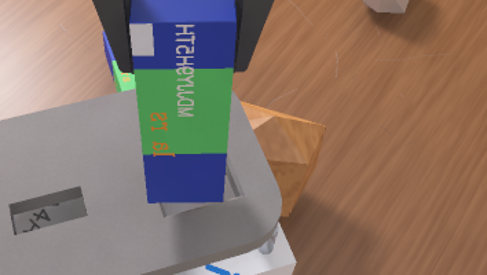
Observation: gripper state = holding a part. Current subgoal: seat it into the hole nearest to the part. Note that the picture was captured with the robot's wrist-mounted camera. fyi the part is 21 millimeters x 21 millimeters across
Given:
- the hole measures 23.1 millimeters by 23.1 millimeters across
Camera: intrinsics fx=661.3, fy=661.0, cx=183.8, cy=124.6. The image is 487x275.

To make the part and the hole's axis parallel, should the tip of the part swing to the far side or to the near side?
far side
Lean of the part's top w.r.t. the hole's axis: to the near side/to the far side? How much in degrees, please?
far side, 2°
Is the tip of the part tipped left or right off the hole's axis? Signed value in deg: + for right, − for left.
1
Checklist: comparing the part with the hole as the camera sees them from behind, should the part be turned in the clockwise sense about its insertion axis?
No
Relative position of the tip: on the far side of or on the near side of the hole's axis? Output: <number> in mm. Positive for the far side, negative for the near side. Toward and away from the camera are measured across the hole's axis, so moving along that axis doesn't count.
-6
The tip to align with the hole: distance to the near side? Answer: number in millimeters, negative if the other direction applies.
-6
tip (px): (185, 171)
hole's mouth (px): (192, 172)
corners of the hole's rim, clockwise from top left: (145, 150), (215, 133), (240, 194), (166, 214)
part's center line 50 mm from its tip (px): (183, 51)
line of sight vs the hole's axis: 31°
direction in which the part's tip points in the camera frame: [0.01, 0.60, 0.80]
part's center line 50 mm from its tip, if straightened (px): (188, 57)
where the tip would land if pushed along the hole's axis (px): (184, 188)
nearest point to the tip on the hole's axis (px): (192, 154)
